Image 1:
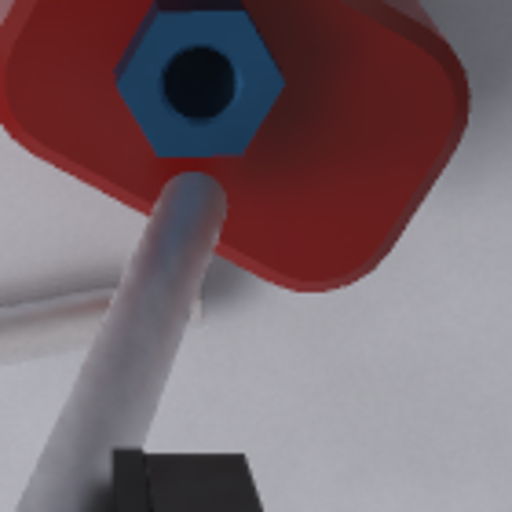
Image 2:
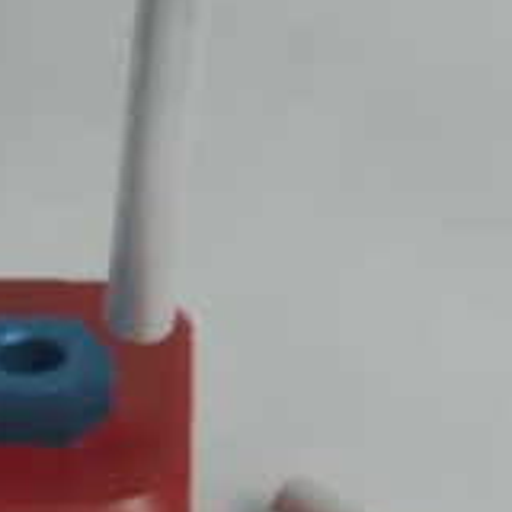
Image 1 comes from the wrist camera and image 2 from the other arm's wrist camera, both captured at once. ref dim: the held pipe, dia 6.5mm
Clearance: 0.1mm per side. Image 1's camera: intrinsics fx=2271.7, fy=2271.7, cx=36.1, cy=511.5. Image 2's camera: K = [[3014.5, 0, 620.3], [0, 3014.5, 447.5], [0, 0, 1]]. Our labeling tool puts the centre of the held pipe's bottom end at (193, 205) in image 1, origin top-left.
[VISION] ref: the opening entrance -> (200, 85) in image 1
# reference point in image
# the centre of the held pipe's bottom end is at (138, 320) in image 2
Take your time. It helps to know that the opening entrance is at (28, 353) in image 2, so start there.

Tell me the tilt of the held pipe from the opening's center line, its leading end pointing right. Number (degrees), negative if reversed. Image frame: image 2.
-5
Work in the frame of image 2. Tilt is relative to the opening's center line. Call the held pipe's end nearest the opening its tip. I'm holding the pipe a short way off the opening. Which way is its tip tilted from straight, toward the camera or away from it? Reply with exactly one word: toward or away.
away
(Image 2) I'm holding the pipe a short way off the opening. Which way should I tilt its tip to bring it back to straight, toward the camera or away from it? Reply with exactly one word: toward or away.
toward
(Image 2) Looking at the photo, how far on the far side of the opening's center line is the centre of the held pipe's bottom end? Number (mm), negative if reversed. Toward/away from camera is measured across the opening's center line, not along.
4.7
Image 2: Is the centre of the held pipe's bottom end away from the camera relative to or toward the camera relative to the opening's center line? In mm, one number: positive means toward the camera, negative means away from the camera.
-4.7
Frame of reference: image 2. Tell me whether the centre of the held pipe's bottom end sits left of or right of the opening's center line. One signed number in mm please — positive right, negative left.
10.3
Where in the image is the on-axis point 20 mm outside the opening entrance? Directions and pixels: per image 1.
(216, 143)
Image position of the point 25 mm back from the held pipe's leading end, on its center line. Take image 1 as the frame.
(158, 290)
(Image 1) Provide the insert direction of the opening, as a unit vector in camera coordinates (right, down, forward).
[0.00, -0.42, 0.91]
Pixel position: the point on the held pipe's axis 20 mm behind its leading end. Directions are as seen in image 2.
(157, 151)
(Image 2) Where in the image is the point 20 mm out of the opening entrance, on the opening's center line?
(24, 162)
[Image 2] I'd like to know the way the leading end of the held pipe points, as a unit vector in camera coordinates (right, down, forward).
[-0.19, 0.74, 0.65]
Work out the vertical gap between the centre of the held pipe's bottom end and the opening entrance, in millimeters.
0.7
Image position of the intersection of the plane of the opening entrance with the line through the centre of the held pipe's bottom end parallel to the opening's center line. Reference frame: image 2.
(138, 327)
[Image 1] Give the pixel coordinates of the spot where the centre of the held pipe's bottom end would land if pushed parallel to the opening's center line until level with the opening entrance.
(192, 202)
